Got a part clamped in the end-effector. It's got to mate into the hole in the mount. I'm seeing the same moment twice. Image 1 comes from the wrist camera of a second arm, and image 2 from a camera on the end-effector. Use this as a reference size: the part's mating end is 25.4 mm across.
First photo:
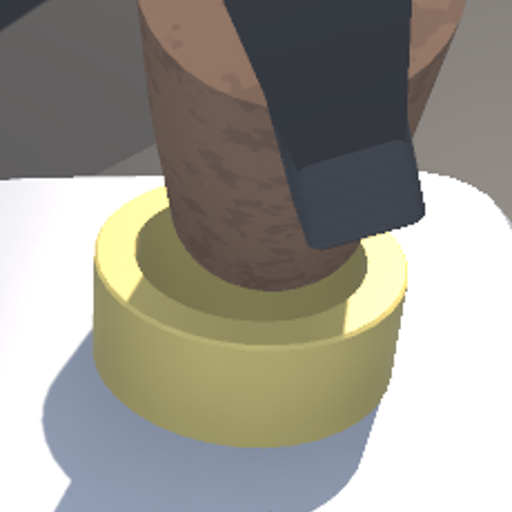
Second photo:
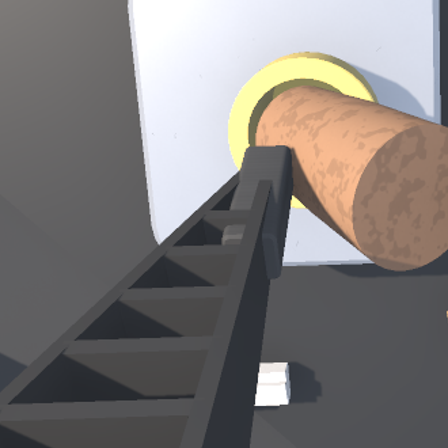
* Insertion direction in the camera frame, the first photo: [0.00, 0.83, 0.56]
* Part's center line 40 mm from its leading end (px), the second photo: (406, 192)
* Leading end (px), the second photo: (302, 135)
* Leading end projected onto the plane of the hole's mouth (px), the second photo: (304, 128)
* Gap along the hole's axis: 7.1 mm
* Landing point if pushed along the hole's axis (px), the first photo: (264, 252)
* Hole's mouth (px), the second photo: (305, 135)
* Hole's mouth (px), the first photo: (250, 252)
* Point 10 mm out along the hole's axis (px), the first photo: (257, 176)
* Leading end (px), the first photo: (269, 198)
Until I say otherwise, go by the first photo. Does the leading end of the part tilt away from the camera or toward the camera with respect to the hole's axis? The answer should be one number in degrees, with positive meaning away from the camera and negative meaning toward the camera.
33
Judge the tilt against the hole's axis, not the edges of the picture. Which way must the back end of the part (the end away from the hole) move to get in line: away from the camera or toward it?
Away from the camera
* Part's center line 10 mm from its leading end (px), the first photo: (275, 156)
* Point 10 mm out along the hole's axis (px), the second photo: (301, 144)
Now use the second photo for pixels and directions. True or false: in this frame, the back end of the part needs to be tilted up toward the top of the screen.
True
